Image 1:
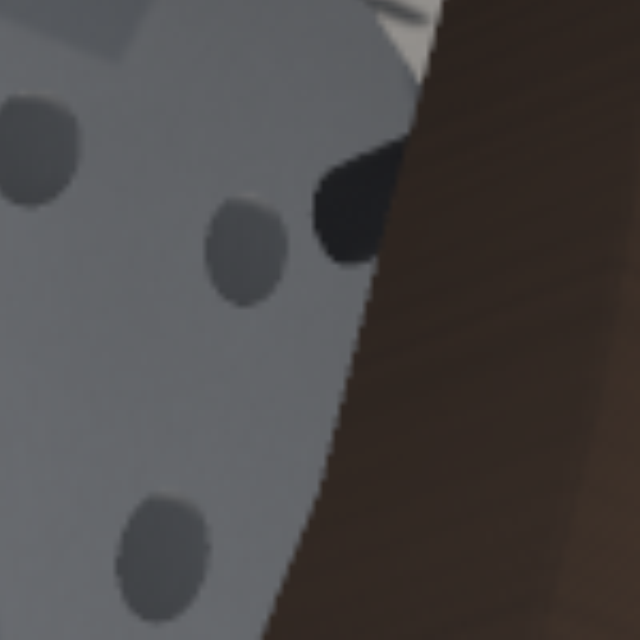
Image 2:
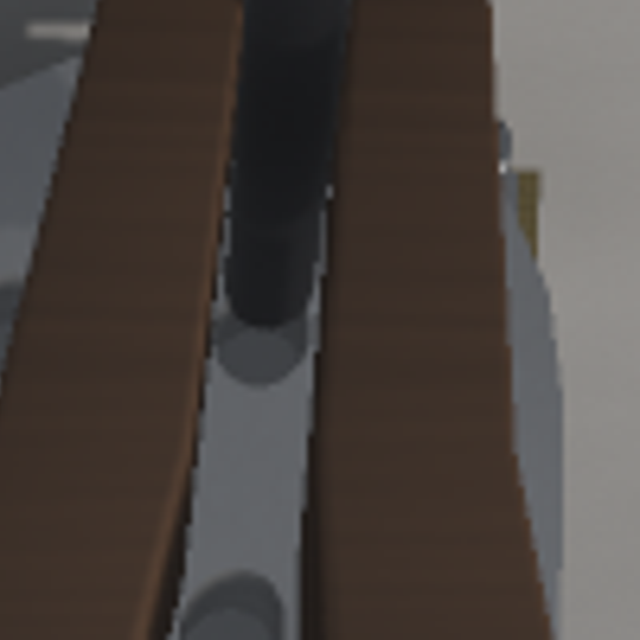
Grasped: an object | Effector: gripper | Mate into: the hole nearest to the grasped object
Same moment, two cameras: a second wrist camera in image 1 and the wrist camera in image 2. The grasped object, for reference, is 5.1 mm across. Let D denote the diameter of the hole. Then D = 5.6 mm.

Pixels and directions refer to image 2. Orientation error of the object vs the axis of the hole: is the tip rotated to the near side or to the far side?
near side
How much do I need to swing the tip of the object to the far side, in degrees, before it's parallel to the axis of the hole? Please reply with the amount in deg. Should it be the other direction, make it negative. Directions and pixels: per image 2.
+4
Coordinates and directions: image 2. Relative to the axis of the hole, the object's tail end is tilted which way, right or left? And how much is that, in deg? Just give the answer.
2° left
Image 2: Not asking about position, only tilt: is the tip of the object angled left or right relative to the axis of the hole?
right
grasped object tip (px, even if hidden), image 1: (340, 218)
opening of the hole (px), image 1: (246, 248)
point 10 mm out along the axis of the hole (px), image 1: (379, 205)
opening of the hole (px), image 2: (261, 333)
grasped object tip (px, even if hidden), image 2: (269, 285)
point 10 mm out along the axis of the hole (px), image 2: (272, 266)
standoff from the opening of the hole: 7.1 mm
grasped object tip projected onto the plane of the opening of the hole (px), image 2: (261, 333)
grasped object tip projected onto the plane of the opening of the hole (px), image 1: (246, 248)
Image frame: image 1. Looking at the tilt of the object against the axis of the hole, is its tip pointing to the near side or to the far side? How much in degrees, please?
1° to the near side
